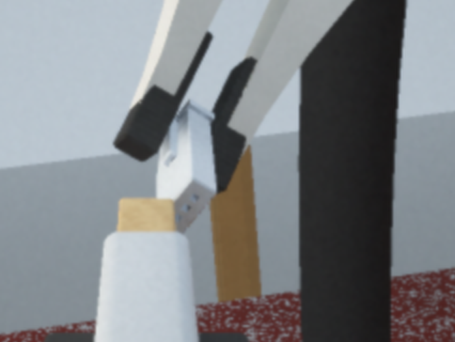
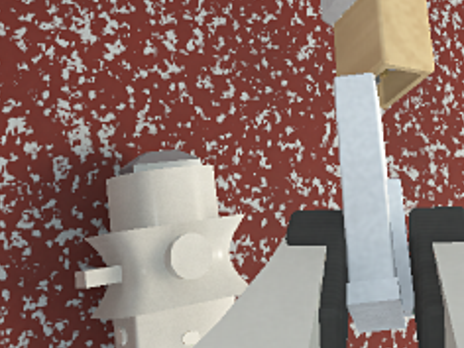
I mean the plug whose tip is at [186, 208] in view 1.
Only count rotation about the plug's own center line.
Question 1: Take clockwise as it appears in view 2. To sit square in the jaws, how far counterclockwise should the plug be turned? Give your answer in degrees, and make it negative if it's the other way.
-4
